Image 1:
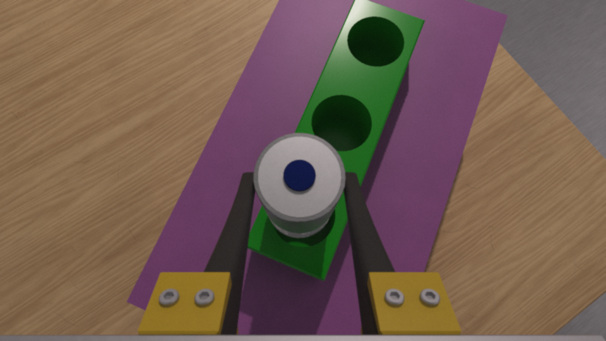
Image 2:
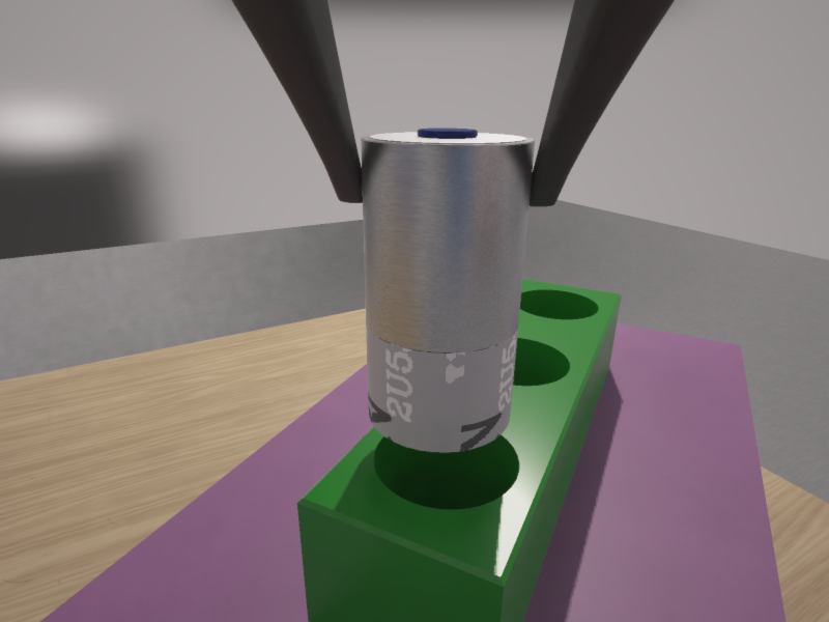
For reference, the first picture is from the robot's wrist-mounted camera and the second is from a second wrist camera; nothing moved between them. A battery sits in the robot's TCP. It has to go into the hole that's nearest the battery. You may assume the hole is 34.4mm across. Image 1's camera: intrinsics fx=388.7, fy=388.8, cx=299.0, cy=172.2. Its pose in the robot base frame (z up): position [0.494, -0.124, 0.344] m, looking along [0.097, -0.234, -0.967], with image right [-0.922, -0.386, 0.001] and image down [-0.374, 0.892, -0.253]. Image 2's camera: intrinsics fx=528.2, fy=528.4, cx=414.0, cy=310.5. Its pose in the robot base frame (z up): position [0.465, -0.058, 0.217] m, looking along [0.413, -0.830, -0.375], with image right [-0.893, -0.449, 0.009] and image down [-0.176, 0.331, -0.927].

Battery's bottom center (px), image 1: [299, 205]
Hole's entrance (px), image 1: [303, 214]
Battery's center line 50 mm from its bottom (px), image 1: [299, 182]
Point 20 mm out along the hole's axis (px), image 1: [303, 208]
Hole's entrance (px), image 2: [446, 457]
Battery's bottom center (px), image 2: [438, 410]
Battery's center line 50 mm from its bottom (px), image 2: [445, 194]
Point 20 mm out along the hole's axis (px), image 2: [448, 383]
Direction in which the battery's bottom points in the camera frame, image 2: [-0.01, 0.93, 0.37]
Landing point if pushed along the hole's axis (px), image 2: [437, 449]
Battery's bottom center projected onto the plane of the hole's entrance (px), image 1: [299, 208]
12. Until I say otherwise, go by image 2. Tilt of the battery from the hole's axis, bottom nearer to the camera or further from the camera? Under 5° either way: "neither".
neither
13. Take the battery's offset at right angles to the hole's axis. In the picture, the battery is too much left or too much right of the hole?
Too much left
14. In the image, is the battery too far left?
Yes
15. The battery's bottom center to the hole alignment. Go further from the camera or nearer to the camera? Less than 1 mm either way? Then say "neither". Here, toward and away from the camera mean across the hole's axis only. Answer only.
Nearer
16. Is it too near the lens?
No
